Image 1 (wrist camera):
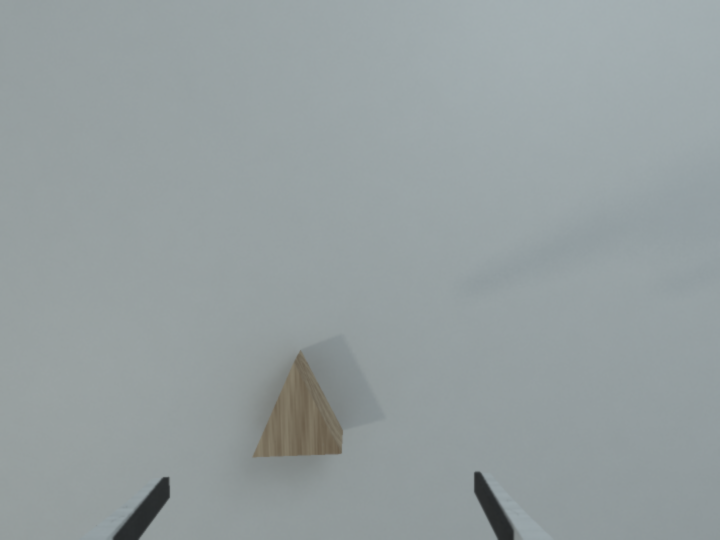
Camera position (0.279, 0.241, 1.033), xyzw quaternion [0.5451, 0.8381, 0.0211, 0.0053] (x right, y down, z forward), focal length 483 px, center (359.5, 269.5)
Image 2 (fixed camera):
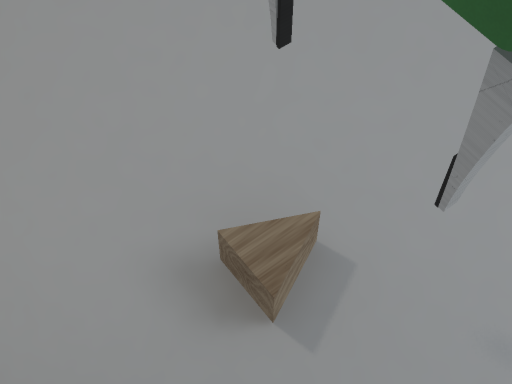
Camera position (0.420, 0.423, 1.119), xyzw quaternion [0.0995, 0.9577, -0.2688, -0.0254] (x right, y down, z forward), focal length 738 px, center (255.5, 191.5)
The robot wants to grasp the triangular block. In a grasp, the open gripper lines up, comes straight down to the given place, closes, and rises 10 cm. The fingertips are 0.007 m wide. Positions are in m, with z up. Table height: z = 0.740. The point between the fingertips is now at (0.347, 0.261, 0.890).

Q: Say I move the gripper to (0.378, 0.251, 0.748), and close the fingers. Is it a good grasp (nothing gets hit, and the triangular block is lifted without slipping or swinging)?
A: Yes

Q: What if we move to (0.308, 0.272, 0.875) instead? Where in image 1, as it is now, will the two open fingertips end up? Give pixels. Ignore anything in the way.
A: (264, 371) and (540, 368)

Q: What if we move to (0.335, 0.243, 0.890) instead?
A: (132, 427) and (437, 423)

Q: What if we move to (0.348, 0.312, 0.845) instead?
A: (331, 484) and (560, 480)

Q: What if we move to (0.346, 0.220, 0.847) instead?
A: (116, 389) and (354, 385)

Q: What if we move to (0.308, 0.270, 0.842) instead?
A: (275, 348) and (505, 345)

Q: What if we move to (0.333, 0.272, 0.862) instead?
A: (245, 424) and (500, 420)

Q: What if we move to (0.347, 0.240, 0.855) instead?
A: (154, 419) and (400, 415)
